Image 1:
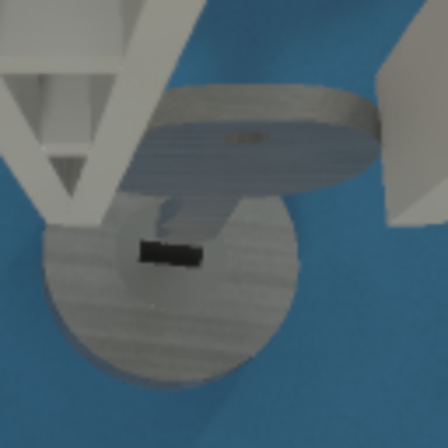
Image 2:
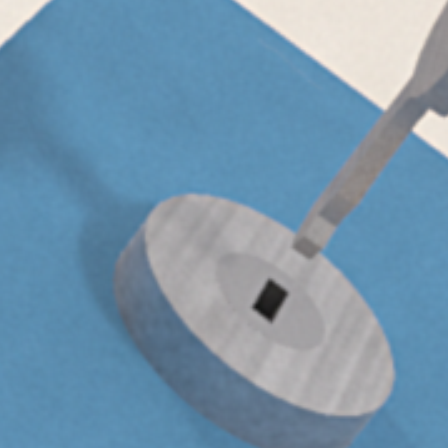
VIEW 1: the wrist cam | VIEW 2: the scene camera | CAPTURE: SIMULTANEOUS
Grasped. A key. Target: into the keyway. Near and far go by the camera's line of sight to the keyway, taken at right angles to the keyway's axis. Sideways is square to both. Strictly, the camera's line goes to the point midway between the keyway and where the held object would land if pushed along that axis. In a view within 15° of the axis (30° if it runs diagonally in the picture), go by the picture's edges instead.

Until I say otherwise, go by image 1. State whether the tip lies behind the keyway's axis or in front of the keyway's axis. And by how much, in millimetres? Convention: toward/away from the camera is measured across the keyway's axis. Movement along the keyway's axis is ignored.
Behind, 0.6 mm
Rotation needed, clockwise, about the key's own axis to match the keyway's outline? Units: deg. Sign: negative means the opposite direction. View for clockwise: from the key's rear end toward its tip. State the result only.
7
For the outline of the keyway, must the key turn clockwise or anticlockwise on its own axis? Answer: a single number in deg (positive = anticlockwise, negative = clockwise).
-7
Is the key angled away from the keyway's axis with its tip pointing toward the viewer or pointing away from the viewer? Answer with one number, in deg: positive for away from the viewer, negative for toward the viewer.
0
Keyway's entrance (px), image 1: (170, 254)
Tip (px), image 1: (179, 235)
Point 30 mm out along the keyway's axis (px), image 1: (210, 186)
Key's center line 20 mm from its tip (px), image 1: (206, 188)
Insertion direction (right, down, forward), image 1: [0.00, 0.29, 0.96]
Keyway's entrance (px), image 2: (270, 300)
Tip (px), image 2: (301, 248)
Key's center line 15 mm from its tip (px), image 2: (384, 141)
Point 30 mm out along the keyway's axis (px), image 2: (436, 84)
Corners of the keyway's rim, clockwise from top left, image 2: (269, 277), (289, 293), (271, 324), (250, 308)
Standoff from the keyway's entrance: 6.9 mm
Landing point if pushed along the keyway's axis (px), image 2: (265, 296)
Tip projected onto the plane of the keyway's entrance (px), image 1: (171, 249)
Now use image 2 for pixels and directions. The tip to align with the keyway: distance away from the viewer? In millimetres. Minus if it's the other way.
0.0
